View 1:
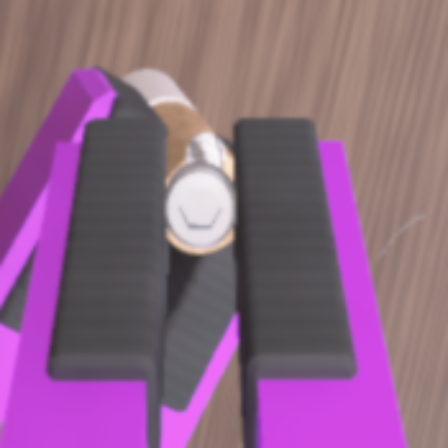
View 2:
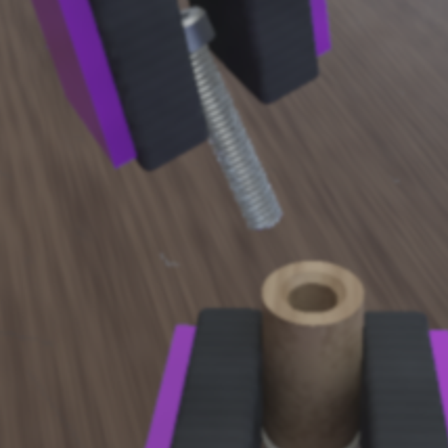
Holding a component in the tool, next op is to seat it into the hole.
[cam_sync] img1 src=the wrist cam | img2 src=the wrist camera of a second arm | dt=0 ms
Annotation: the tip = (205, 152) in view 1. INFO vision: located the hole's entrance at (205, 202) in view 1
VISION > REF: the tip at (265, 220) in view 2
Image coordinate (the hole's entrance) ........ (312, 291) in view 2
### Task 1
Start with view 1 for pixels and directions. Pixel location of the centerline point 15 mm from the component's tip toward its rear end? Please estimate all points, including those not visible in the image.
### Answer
(202, 183)
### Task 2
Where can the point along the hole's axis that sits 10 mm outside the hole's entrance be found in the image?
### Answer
(235, 246)
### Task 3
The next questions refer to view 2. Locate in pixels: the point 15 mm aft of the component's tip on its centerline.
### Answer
(212, 101)
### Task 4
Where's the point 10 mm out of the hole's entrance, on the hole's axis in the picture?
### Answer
(314, 205)
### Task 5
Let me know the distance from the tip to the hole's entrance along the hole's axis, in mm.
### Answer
5
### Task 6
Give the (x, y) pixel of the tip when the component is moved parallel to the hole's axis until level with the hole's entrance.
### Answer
(265, 259)
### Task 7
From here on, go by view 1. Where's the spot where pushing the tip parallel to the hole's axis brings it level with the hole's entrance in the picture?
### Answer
(192, 134)
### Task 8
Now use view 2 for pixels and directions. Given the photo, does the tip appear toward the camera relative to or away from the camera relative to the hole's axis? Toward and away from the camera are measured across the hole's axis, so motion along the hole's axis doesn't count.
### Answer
Away
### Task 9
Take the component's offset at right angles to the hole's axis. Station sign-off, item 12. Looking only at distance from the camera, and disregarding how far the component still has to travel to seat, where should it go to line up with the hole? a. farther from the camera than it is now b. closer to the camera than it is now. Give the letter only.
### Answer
b
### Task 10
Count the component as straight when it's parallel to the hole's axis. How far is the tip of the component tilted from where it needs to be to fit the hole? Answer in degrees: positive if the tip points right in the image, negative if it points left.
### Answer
+22°
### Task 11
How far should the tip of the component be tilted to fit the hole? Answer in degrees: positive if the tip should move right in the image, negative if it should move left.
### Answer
-22°
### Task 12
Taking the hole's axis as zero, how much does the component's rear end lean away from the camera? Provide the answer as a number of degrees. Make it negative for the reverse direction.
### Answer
2
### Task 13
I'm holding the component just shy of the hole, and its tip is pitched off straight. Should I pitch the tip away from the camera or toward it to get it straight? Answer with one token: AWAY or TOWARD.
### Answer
AWAY
